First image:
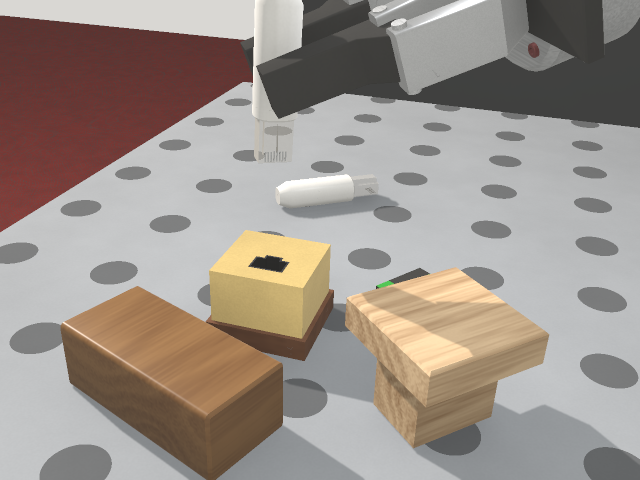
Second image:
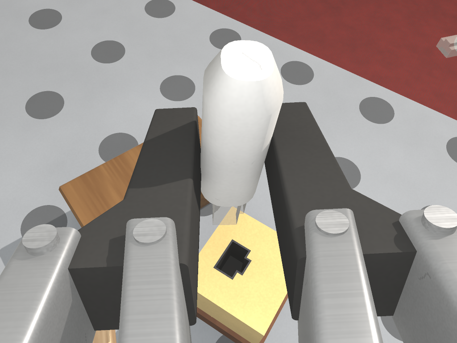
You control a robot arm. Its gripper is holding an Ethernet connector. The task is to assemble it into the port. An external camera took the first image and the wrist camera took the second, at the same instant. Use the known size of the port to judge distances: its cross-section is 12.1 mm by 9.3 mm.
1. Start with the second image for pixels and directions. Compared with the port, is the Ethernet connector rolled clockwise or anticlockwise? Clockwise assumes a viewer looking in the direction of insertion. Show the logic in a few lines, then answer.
Across its tip, its midline runs from [208, 206] to [239, 206]
Matched to the port, that would run from [210, 198] to [236, 214]
So it's rolled about 35° anticlockwise
=> anticlockwise

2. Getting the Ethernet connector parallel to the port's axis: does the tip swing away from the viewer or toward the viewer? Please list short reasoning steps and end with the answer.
If it were straight, the Ethernet connector would be seen about 27° from end-on
It's seen about 25° from end-on
Its back end leans 27 - 25 = 2° toward the viewer, so its tip points away from the viewer
=> toward

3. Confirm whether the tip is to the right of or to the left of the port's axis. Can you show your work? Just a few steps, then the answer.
Tip at [223, 206], port at [232, 259]
Gap along the axis ≈ 44.0 mm
Pushed straight in, it lands at [218, 259]
Its miss has a component of 14.0 px to the left
Scale that way ≈ 2.66 px/mm
Offset = 14.0 / 2.66 = 5.3 mm
=> left

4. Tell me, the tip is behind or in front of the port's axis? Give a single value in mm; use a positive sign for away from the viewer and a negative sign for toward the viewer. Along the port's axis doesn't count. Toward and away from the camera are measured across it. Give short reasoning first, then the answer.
The second image: tip at [223, 206], port at [232, 259]
The first image: tip at [272, 159], port at [268, 264]
Let g be the gap along the axis, d the offset away from the second image's camera, and s the offset to the right in the second image
s ≈ -5.3 mm
In the second image it looks 13.9 mm out along the axis: 0.35 g + 0.94 d + 0.05 s = 13.9
In the first image it looks 35.6 mm out along the axis: 0.87 g - 0.03 d + 0.5 s = 35.6
Solving: g = 43.9 mm, d = -1.3 mm
=> -1.3

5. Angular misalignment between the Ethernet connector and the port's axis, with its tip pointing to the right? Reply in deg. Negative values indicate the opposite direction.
-1
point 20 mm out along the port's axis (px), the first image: [268, 216]
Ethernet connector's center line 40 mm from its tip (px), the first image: [277, 39]
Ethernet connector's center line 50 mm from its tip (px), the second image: [242, 88]
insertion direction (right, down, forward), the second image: [-0.06, 0.53, 0.85]
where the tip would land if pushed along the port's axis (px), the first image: [273, 271]

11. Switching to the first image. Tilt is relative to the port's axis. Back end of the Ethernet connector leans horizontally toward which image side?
Right

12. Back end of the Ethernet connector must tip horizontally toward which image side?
Left
